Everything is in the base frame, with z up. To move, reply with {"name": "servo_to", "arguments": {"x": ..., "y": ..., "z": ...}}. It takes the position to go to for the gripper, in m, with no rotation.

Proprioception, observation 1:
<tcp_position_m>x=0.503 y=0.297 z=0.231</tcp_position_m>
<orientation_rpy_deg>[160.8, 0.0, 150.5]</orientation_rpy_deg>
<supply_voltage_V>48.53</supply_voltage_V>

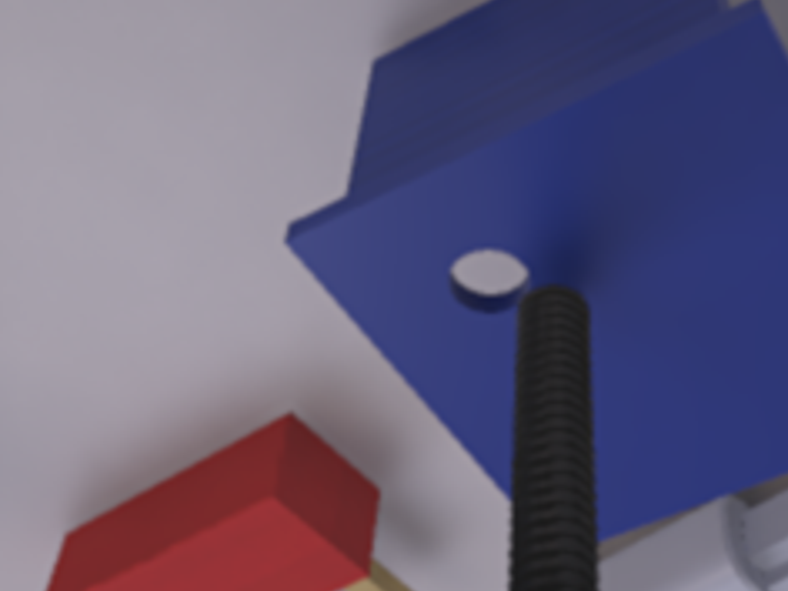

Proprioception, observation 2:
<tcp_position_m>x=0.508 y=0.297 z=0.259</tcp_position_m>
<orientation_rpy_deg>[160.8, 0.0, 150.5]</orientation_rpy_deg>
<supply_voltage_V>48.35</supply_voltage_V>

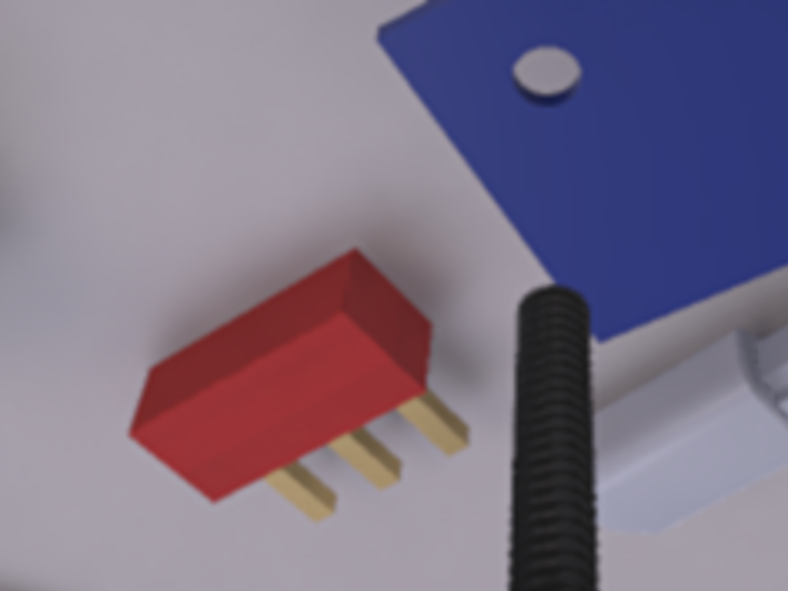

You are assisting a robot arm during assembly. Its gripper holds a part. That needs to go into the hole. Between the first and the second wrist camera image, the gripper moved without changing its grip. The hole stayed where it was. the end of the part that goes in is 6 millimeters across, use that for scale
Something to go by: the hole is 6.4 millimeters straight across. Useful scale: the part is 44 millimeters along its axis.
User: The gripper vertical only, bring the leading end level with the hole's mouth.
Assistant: {"name": "servo_to", "arguments": {"x": 0.508, "y": 0.297, "z": 0.229}}

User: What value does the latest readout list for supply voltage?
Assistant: 48.35 V

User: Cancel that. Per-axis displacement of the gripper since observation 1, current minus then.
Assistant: x=0.005 y=0.000 z=0.028
